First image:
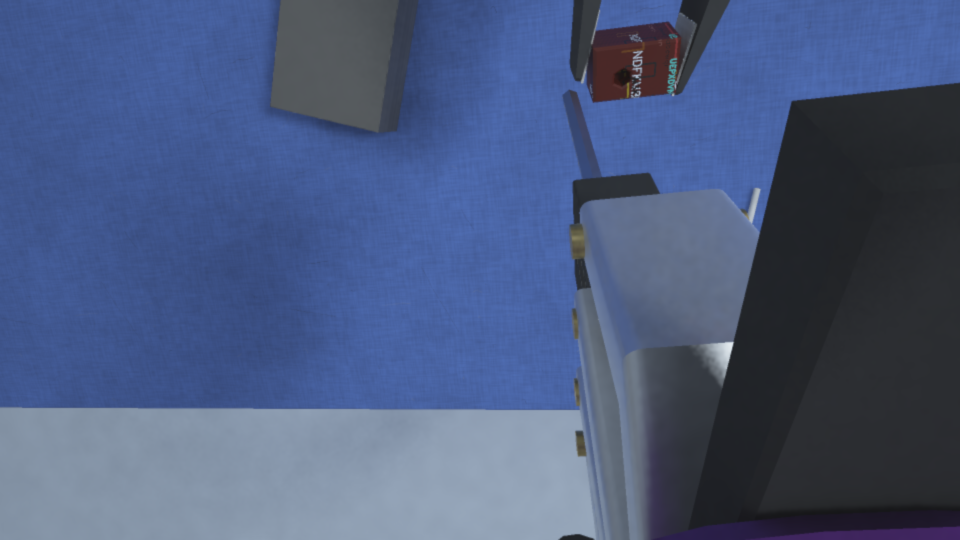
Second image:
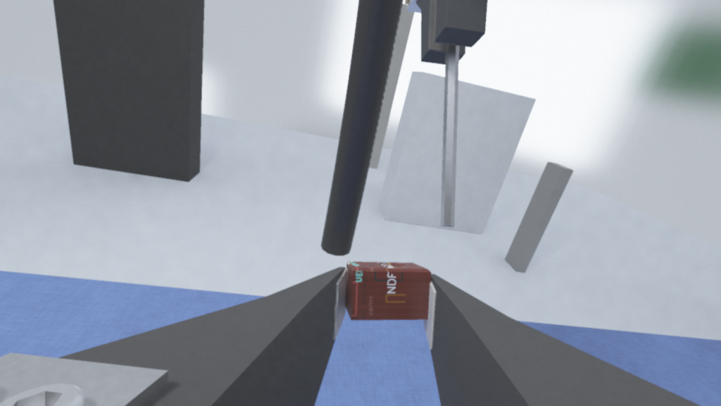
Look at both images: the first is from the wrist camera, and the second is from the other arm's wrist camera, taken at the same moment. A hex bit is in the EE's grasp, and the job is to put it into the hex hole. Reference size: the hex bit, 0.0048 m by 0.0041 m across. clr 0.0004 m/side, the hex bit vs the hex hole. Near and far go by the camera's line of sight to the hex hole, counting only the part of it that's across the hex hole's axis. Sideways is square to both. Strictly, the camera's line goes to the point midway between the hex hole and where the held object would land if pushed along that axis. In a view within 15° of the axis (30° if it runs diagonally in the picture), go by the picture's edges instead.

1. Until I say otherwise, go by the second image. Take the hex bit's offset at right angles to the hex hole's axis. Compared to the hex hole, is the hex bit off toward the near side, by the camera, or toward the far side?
Toward the far side, 3.9 mm.

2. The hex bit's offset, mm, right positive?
17.1 mm

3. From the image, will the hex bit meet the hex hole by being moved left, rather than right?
Yes
